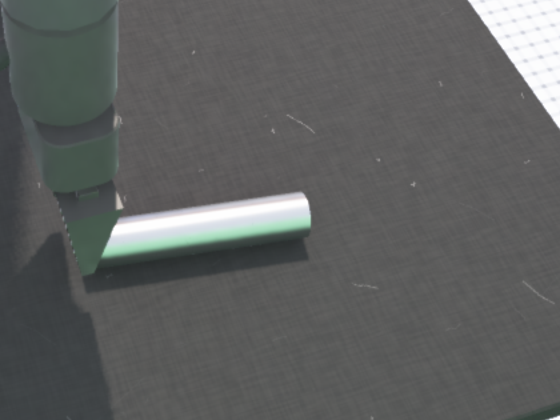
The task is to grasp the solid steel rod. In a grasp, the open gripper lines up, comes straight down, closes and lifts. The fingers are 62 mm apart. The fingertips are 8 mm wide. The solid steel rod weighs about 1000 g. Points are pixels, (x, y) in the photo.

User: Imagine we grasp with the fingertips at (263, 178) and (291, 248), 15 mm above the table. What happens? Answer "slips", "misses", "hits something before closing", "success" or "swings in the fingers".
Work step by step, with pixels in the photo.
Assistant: Way in: clear.
The fingers overlap it by 18 mm from their tips.
Width at the pads: 32 mm
Once gripped, the pads press on it head-on.
Weight: about 1000 g
Center of mass: (195, 230), 61 mm horizontally from the middle of where it's gripped
That's more twist than the pads can resist.
Answer: swings in the fingers
